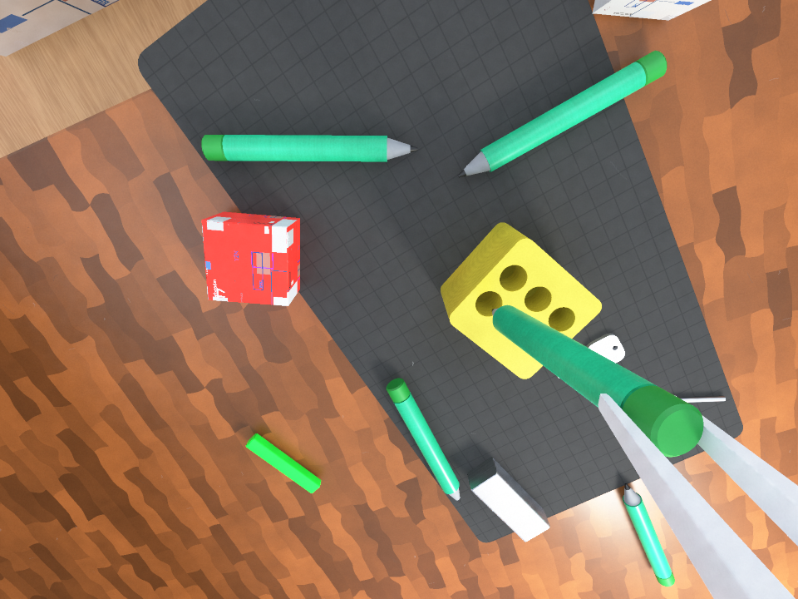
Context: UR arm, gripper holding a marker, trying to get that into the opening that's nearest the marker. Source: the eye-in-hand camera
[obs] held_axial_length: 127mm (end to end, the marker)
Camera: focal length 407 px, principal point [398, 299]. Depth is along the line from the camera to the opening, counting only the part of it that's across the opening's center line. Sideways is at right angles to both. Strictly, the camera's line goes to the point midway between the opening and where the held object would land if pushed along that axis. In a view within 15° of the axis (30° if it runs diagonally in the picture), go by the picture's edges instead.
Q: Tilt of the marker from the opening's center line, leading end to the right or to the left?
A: left

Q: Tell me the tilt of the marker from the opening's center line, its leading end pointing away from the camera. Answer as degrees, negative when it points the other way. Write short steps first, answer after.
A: Leading end at [492, 310]
50 mm back along its center line: [535, 338]
If it were straight, that would be at [518, 353]
The difference has a component of 4.0 px nearer to the camera
At about 2.03 px/mm, that's 4.0 / 2.03 = 2.0 mm
Its back end leans asin(2.0 / 50) = 2° that way, so its leading end points further from the camera
So: 2

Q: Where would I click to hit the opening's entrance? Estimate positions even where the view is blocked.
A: [488, 304]

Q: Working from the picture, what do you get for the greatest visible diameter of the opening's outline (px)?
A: 28 px

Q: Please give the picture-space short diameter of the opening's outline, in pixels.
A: 25 px

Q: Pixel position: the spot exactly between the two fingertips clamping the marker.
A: [633, 399]

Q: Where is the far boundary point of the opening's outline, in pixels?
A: [495, 314]

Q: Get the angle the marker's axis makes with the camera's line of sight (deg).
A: 25 degrees

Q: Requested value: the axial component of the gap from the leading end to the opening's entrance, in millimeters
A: 10.0 mm

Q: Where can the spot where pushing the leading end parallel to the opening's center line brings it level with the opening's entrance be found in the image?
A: [489, 303]
